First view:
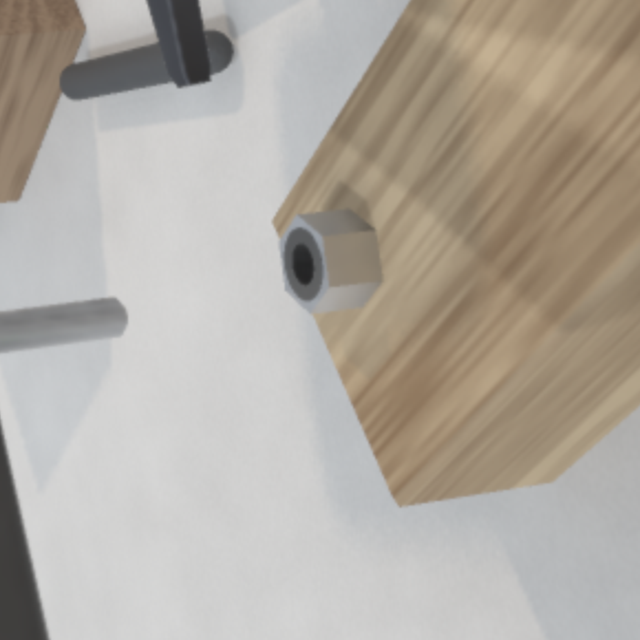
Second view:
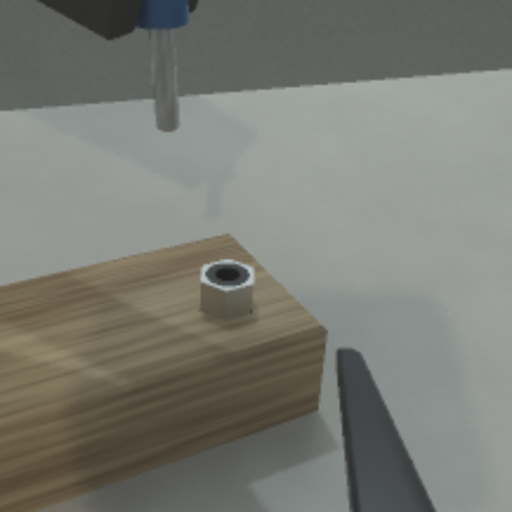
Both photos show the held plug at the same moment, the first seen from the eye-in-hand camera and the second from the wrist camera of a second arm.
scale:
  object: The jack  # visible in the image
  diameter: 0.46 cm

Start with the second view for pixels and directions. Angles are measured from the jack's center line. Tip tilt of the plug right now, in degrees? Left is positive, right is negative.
-4°

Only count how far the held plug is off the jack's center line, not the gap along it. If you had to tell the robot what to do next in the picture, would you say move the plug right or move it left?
I'd say move it right.
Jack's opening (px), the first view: [303, 264]
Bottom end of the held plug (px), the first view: [121, 316]
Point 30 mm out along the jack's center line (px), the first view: [44, 295]
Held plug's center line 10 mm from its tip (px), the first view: [27, 328]
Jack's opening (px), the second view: [227, 274]
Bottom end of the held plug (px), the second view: [168, 129]
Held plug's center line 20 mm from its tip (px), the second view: [159, 8]
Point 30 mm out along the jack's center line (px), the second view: [233, 119]
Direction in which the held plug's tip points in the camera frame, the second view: [-0.01, 0.85, 0.53]
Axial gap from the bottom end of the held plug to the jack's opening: 26.5 mm
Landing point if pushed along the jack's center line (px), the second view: [168, 263]
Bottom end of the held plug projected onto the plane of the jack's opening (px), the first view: [361, 286]

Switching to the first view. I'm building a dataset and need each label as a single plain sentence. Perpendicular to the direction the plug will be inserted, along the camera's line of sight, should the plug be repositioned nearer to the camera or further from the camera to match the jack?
It should be repositioned further from the camera.

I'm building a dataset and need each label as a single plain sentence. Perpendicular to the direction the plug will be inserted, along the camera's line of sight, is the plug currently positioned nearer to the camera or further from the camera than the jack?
It is positioned nearer to the camera.
